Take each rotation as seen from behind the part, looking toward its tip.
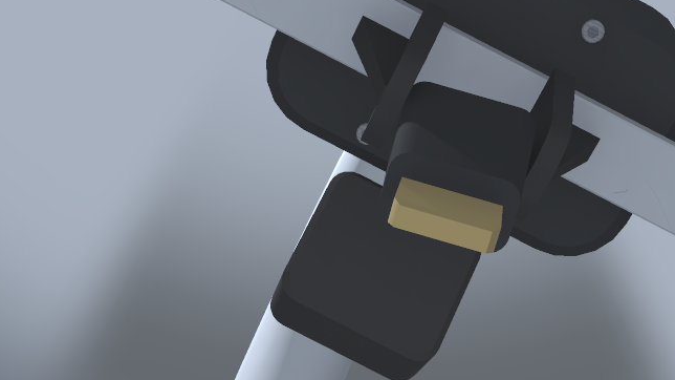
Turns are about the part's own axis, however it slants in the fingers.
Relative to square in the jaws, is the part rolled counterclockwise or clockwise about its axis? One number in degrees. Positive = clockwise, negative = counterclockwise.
+12
